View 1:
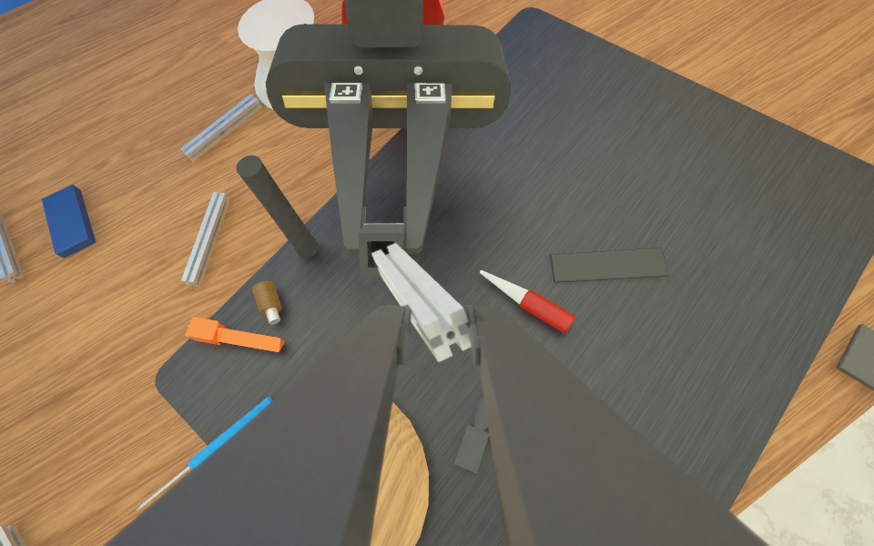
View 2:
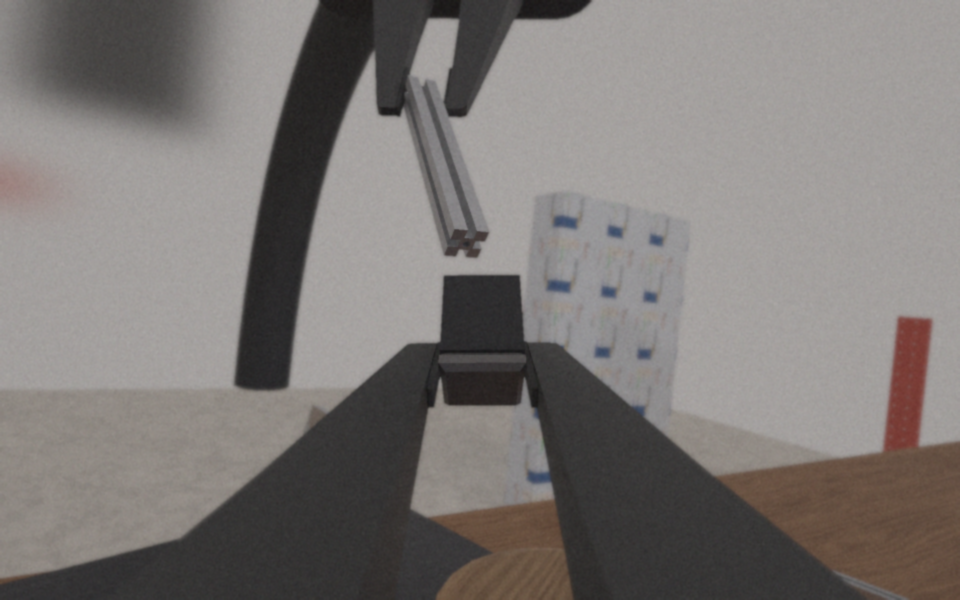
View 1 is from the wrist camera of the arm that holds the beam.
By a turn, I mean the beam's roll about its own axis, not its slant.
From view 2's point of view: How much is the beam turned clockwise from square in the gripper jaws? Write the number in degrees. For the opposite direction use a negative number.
20
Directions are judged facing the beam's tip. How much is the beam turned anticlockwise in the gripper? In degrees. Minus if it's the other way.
-20
